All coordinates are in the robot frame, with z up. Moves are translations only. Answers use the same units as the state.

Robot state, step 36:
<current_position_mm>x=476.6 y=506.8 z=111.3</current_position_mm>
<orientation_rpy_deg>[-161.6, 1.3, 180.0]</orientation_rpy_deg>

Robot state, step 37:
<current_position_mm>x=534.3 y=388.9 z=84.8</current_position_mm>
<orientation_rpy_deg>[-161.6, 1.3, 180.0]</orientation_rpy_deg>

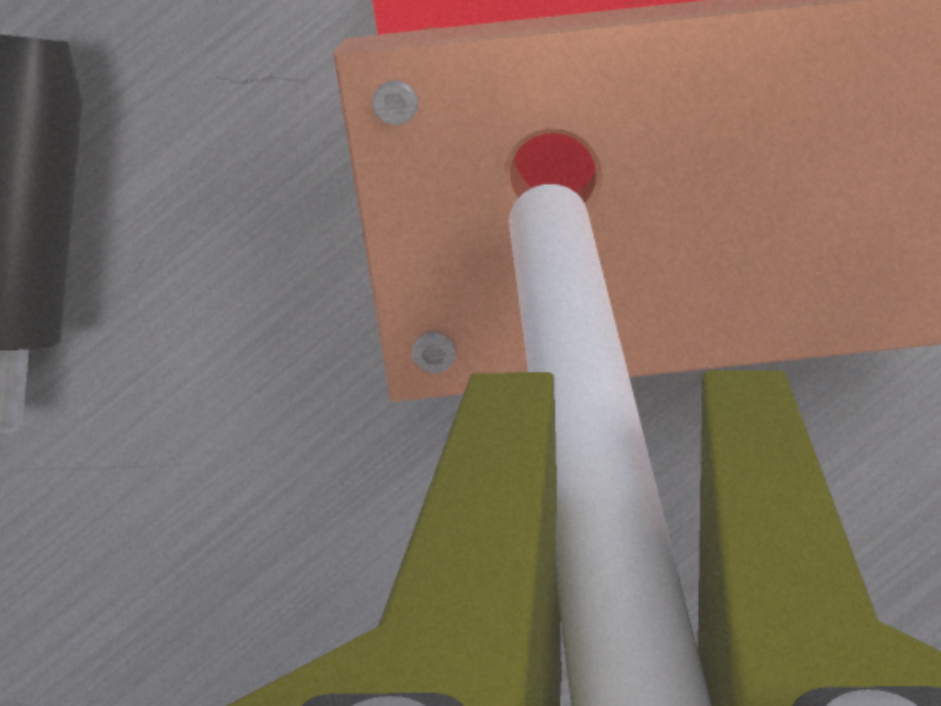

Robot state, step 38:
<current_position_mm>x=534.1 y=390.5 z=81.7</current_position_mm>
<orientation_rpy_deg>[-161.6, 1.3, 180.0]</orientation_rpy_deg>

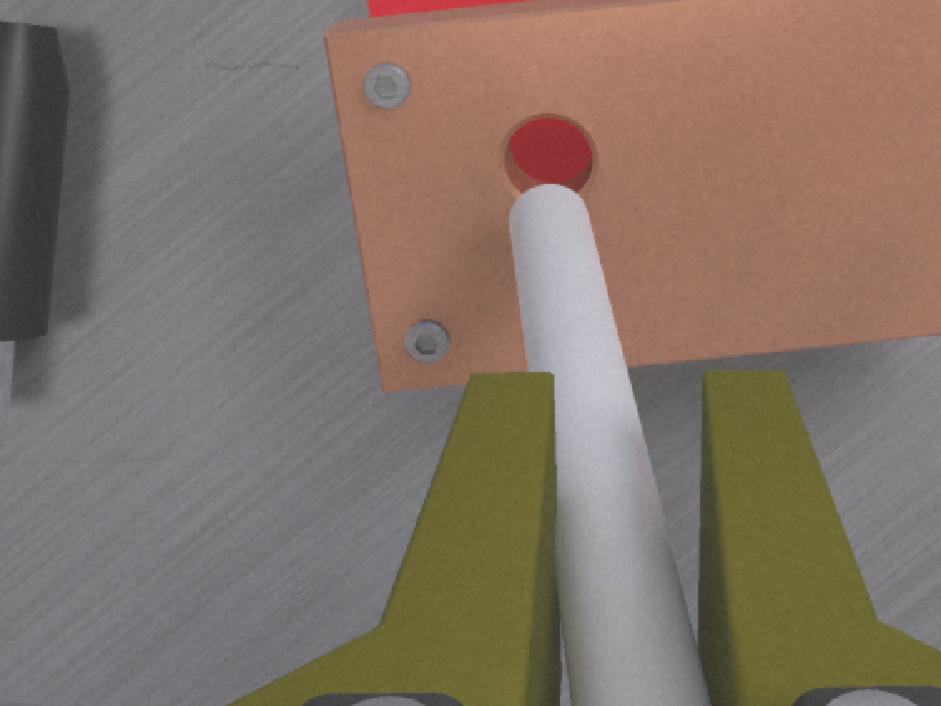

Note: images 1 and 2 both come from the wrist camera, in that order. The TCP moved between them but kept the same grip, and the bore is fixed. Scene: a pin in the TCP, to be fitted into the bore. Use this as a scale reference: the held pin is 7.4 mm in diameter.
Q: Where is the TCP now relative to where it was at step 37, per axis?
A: x=-0.2 y=1.6 z=-3.1
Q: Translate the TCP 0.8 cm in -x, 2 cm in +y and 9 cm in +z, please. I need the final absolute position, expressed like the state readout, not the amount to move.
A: x=526.1 y=410.5 z=171.7
